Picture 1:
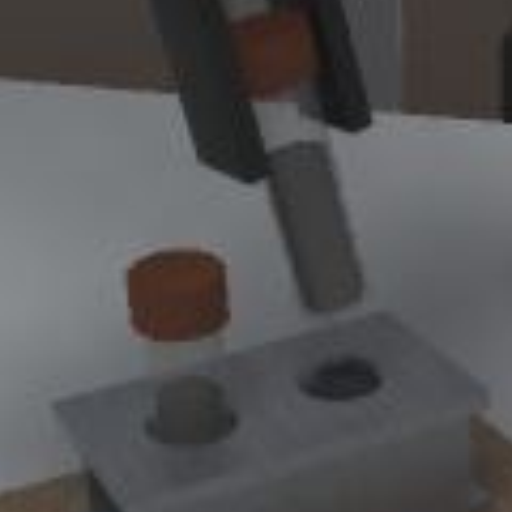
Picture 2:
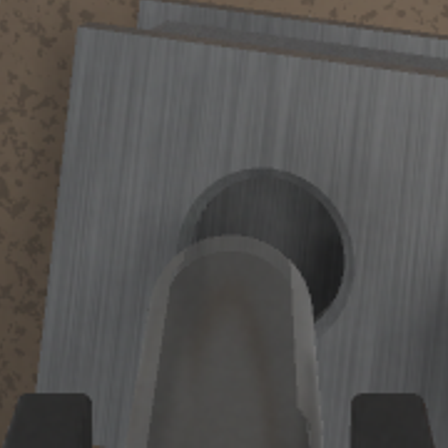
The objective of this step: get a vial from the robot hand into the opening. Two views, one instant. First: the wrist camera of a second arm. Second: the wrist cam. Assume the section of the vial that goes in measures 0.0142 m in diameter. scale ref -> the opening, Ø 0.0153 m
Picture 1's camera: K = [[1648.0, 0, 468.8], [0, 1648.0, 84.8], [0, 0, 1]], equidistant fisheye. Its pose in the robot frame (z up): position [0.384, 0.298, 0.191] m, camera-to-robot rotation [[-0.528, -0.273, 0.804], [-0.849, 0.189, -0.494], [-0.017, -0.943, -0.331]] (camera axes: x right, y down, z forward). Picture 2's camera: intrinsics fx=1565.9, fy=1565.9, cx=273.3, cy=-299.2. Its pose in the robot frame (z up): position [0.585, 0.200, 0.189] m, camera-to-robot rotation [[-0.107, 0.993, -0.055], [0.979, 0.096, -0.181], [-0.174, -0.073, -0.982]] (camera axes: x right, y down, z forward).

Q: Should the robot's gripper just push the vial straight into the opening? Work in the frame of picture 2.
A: Not yet. Tilt the vial's back end 11° to the left and 5° toward the top of the picture, pivoting on its tip. Then slide it straight in.
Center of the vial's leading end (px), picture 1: (336, 301)
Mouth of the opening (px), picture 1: (340, 377)
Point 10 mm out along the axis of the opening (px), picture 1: (337, 331)
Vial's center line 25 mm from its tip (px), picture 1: (301, 183)
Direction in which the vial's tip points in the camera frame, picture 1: [0.22, 0.91, 0.36]
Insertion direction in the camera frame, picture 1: [0.02, 0.94, 0.33]
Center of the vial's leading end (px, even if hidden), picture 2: (230, 311)
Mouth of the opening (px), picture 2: (264, 260)
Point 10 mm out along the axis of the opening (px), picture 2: (244, 290)
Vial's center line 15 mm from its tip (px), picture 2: (227, 391)
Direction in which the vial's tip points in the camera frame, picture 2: [-0.01, -0.02, 1.00]
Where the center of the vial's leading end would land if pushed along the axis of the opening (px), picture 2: (264, 259)
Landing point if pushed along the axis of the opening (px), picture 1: (340, 377)
